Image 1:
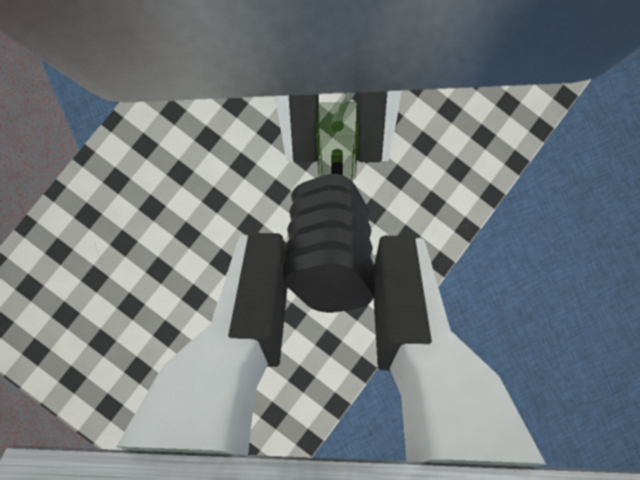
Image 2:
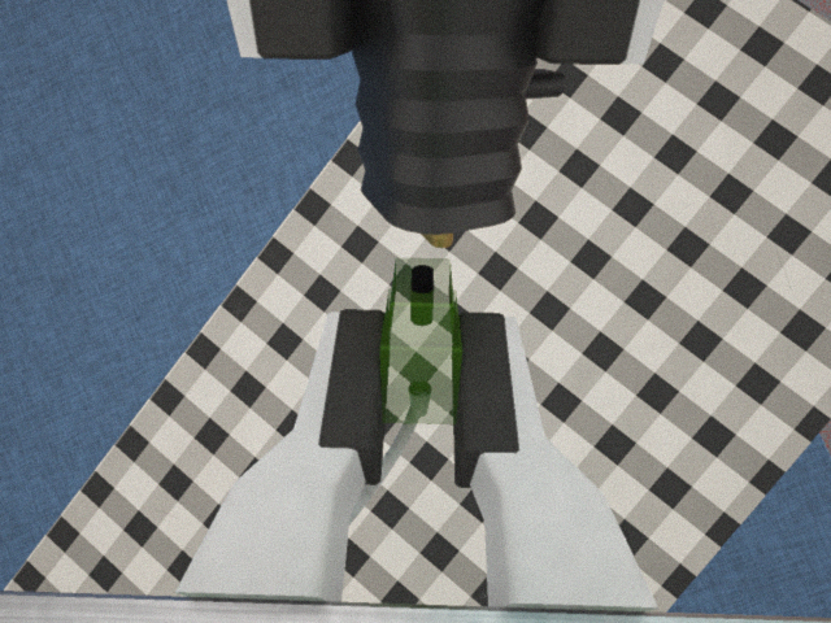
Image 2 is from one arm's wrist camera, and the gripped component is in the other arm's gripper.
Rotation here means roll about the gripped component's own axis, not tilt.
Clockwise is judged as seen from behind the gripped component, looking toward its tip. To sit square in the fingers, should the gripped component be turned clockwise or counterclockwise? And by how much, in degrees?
Clockwise, 26°
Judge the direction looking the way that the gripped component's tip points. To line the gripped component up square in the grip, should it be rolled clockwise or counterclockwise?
Clockwise
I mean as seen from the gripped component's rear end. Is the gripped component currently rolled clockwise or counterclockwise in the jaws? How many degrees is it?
Counterclockwise, 26°
